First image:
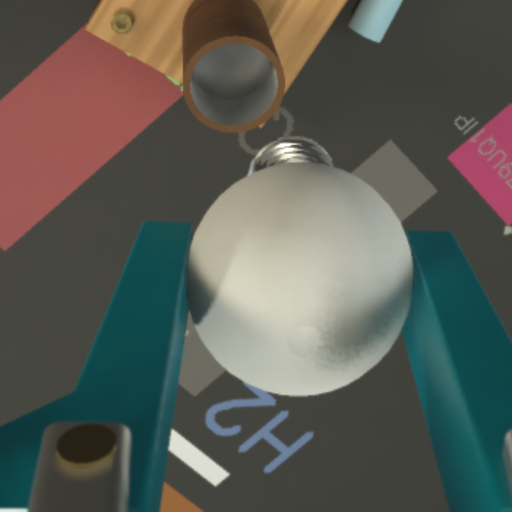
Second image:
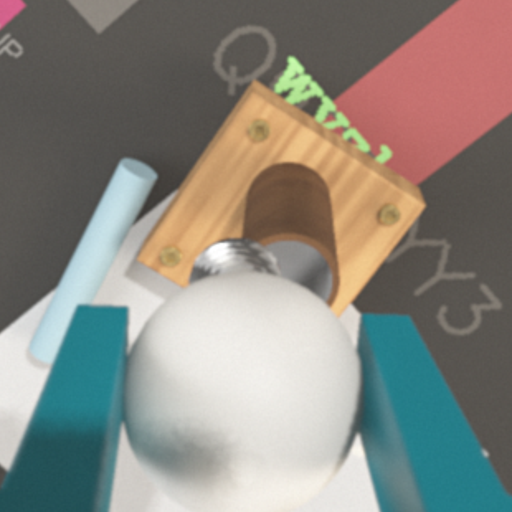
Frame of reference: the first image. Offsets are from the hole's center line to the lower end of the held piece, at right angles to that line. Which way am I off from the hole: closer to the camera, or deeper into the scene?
Deeper into the scene.

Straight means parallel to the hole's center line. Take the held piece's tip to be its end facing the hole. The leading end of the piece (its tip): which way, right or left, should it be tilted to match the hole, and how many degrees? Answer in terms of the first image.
Left, 4.8°

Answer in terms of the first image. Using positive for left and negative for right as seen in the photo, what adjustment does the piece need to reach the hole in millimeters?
+6 mm

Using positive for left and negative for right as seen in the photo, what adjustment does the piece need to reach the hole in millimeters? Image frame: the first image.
+6 mm

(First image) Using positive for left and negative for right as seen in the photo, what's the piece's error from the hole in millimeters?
-6 mm
